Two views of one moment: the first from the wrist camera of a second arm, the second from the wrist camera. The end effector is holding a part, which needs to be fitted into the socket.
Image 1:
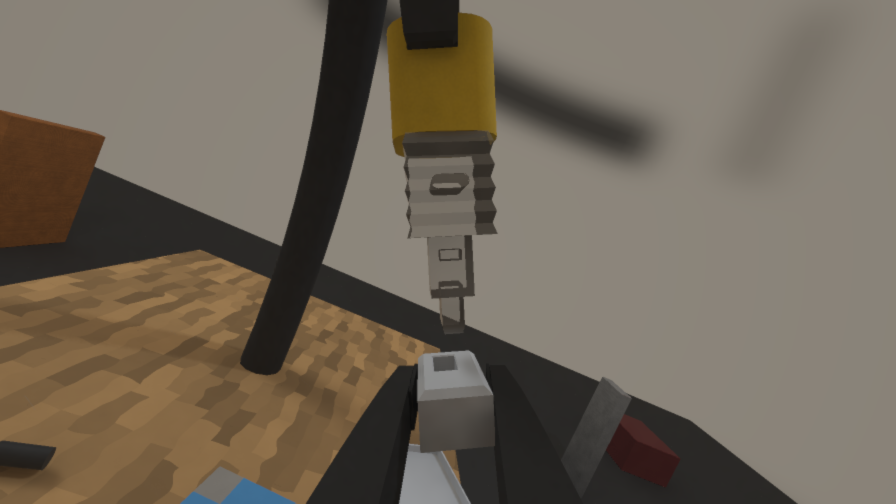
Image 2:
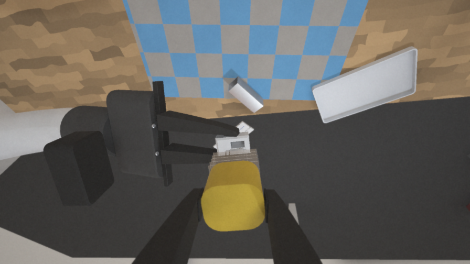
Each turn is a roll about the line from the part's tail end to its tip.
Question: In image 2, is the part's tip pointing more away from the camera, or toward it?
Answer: Away
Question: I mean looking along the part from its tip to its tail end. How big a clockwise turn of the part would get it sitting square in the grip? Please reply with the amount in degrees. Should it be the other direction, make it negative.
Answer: -6
